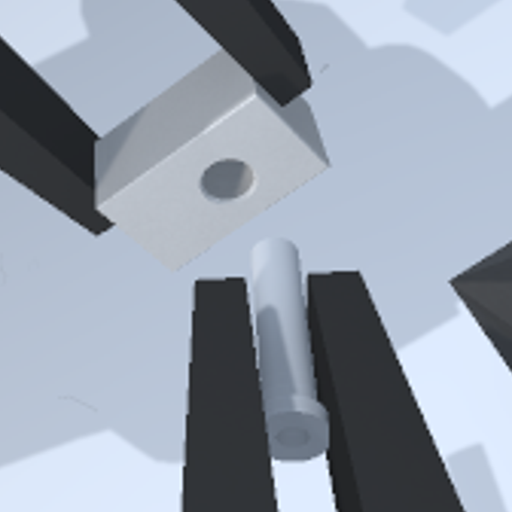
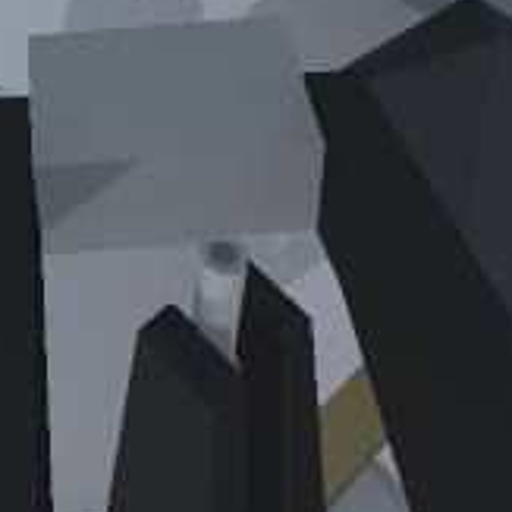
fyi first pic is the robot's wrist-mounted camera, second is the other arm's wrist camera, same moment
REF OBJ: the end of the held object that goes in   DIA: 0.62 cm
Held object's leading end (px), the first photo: (274, 255)
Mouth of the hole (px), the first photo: (228, 182)
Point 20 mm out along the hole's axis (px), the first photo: (248, 283)
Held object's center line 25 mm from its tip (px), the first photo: (291, 425)
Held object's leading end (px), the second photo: (223, 253)
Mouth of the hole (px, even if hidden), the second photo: (187, 168)
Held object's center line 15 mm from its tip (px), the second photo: (214, 323)
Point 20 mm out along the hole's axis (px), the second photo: (188, 264)
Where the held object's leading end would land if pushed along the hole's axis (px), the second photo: (225, 165)
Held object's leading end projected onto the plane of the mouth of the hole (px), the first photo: (253, 165)
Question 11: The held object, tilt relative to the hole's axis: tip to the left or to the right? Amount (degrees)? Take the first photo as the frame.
Right, 6°
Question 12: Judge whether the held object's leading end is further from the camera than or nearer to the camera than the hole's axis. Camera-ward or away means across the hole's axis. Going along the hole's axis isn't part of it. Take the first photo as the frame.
Nearer
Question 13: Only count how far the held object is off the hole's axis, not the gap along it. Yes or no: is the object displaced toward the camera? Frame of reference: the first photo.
Yes
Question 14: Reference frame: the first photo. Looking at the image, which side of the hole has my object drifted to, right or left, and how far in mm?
Right, 4.2 mm
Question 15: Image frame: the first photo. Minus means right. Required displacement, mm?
4.2 mm
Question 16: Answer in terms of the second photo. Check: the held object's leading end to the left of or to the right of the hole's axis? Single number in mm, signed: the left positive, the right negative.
-4.6
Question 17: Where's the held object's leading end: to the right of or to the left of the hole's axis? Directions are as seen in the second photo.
Right
